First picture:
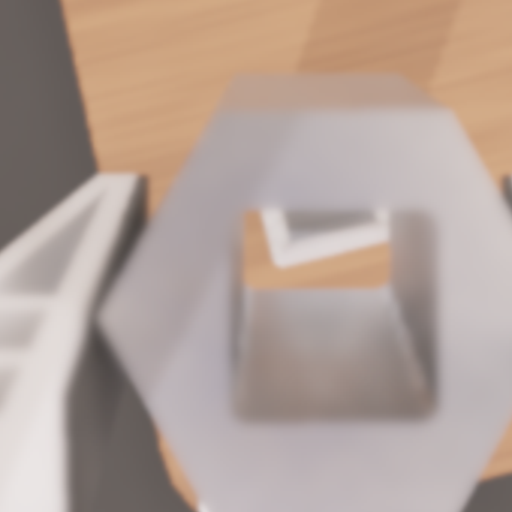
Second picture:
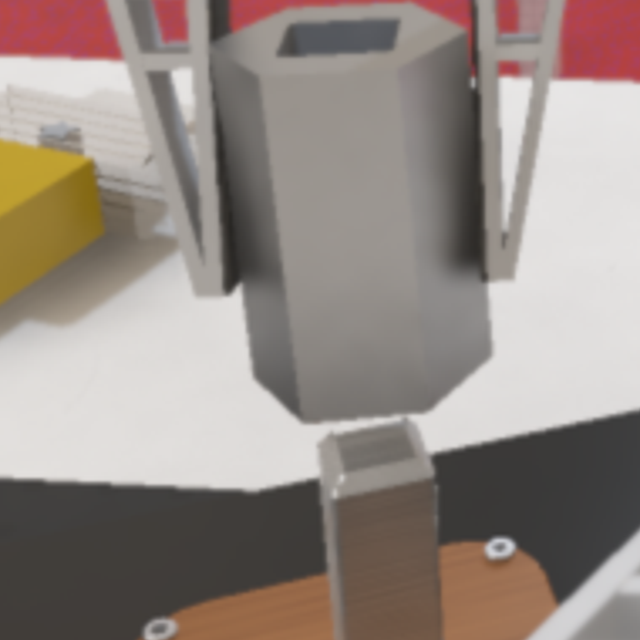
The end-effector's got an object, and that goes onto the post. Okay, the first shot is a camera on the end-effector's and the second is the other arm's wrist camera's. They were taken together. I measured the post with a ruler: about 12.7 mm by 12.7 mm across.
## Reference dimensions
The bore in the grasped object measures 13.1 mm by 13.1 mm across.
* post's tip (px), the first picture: (323, 188)
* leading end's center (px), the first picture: (316, 215)
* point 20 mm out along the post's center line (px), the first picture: (320, 195)
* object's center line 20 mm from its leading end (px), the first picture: (322, 251)
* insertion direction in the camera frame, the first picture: [0.01, 0.16, 0.99]
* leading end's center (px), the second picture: (375, 369)
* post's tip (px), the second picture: (374, 445)
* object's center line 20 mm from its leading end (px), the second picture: (359, 225)
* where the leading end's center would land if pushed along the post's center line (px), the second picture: (379, 435)
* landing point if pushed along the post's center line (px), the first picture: (318, 210)
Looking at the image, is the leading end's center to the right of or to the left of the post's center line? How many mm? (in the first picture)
0 mm
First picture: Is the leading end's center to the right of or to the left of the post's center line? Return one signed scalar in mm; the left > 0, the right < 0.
0
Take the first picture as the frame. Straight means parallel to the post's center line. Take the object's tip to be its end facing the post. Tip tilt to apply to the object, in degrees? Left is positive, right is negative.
-2°
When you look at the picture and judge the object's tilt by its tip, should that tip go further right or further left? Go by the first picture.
The tip should go further right.
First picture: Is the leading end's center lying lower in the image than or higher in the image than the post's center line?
lower
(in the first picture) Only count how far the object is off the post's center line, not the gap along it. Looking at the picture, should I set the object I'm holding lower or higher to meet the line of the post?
higher
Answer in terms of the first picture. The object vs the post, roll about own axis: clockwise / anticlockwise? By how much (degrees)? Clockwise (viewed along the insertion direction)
14 deg clockwise
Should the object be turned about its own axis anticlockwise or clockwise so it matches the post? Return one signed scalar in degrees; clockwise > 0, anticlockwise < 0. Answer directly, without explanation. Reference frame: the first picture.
-14
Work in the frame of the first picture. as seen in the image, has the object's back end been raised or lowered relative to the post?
it's been lowered.
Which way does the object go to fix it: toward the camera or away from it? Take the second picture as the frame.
Toward the camera, 2 mm.
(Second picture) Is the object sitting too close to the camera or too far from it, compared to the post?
Too far
